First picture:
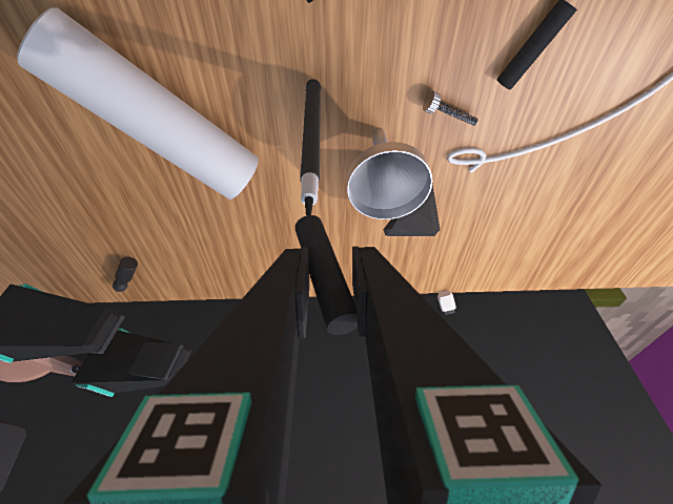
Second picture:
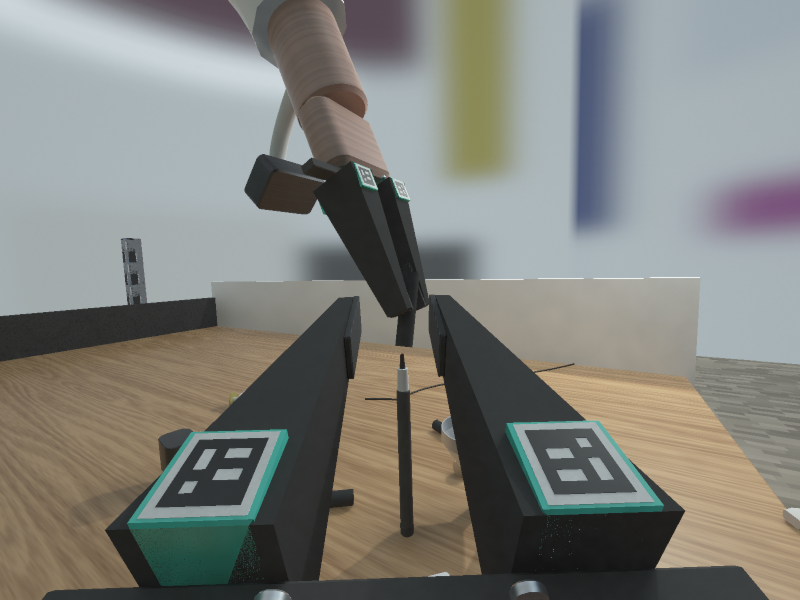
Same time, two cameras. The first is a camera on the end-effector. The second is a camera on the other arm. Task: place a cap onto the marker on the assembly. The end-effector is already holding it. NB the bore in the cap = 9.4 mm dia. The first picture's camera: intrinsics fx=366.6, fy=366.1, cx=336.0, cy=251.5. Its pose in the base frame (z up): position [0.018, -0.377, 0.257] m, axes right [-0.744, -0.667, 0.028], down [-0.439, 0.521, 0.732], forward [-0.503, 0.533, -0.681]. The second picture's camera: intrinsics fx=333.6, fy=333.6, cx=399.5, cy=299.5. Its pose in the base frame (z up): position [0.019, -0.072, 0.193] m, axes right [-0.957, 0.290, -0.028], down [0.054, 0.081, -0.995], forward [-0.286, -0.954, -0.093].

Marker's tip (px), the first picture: (308, 214)
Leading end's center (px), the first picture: (308, 225)
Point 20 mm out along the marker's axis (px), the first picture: (307, 246)
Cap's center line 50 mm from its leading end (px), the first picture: (342, 319)
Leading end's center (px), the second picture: (403, 346)
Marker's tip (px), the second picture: (402, 354)
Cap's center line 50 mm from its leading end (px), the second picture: (410, 276)
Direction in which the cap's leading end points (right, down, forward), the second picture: [-0.10, 0.99, -0.13]
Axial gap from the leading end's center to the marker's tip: 5.5 mm
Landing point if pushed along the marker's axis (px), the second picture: (404, 354)
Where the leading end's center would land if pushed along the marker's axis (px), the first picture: (308, 217)
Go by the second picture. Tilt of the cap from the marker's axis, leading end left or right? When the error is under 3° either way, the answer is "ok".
Left
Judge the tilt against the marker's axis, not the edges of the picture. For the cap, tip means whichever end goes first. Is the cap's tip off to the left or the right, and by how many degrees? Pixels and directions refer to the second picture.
The left, 7°
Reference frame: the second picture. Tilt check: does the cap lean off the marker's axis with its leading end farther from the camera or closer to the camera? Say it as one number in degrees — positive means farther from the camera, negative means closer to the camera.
-13
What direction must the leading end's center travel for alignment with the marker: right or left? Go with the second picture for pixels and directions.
Left
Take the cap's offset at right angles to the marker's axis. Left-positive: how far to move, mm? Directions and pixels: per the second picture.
1.3 mm
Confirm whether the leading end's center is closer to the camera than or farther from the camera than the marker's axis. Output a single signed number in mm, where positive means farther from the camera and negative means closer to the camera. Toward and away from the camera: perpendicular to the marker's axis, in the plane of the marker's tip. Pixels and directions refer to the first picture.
1.6
